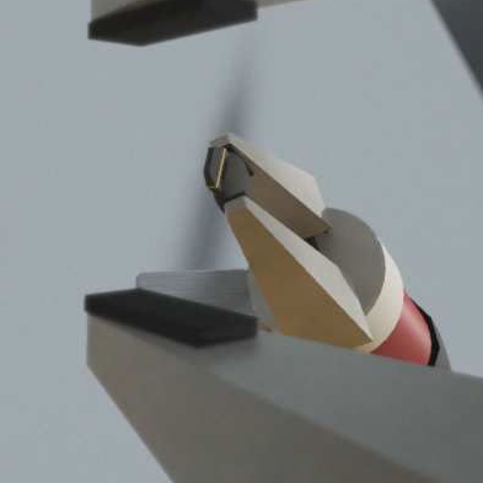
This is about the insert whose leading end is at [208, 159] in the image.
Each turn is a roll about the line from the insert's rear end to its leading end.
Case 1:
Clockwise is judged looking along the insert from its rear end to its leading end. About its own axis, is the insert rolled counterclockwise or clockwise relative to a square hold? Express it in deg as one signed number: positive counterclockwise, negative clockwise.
24
